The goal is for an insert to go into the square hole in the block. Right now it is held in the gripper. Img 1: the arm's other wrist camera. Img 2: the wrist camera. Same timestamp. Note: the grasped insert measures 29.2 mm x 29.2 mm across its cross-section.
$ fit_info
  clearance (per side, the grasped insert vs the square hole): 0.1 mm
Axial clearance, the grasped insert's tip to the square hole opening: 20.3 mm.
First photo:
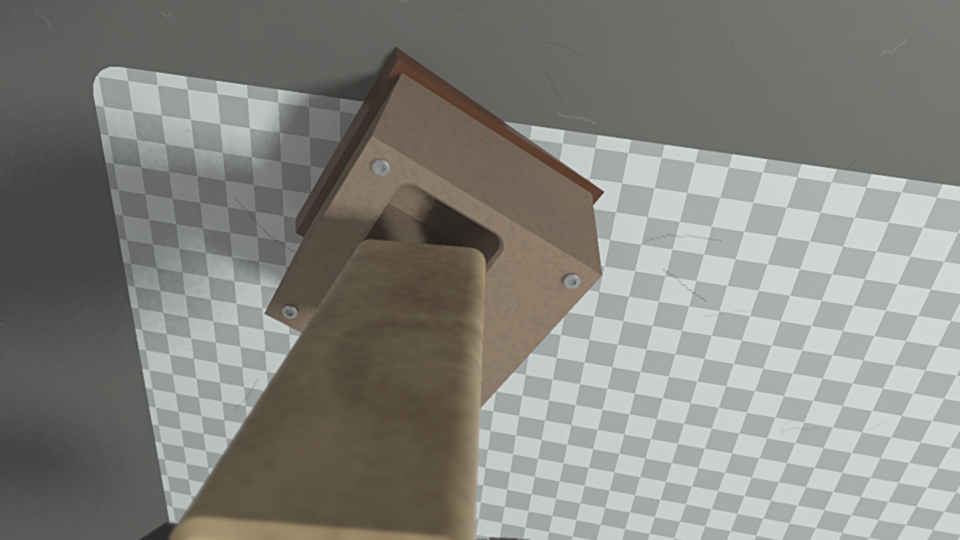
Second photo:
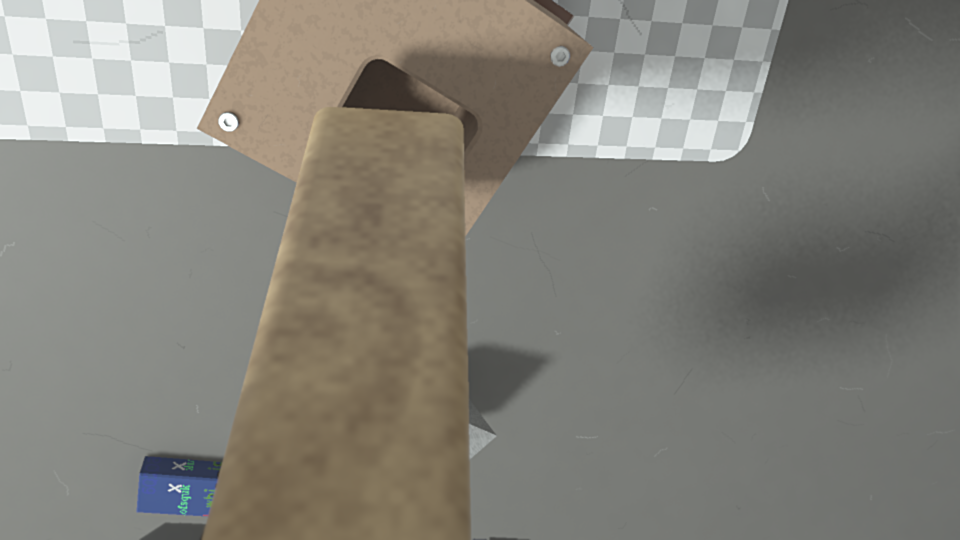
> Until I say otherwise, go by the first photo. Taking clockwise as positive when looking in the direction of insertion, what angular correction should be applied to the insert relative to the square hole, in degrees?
29°
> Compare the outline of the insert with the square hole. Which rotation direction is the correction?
Clockwise
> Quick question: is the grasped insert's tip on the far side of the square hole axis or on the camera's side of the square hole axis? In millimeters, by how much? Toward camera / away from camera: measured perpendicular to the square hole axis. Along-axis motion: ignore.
Far side, 0.2 mm
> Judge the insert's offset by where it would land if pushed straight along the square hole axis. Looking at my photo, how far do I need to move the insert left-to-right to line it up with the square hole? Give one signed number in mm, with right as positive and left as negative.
-1.2 mm
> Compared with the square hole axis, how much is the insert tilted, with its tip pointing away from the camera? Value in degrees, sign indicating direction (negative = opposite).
16
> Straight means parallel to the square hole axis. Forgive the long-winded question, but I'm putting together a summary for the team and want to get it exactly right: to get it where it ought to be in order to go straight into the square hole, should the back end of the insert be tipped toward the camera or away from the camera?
Away
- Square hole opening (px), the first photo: [424, 254]
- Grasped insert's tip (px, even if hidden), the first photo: [418, 303]
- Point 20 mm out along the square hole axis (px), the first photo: [413, 300]
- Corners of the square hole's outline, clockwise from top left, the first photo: [402, 181], [505, 242], [444, 319], [346, 266]
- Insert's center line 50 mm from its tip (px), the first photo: [388, 407]
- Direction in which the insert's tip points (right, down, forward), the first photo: [0.02, -0.30, 0.95]
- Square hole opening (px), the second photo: [397, 142]
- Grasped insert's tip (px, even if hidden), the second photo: [389, 169]
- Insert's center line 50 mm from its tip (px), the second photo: [369, 351]
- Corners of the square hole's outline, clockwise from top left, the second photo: [372, 53], [484, 122], [419, 222], [310, 162]
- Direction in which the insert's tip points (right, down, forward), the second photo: [-0.03, -0.68, 0.74]
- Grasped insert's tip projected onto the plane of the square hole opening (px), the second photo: [392, 140]
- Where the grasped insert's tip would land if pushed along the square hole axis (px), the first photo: [429, 256]
